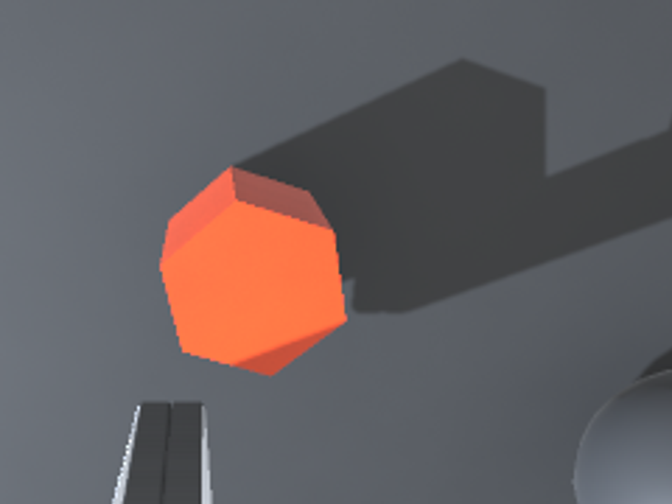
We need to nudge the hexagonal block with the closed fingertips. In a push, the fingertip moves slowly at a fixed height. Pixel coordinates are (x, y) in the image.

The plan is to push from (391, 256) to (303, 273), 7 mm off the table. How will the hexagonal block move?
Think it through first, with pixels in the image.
In the image, it goes mostly left.
The center of mass is at (249, 266). Projected to the push's height, it's at (247, 252).
The push's line passes below the center of mass.
Pushing left, below the center of mass, turns it clockwise.
Answer: It slides, and turns clockwise by about 15° (seen from above).
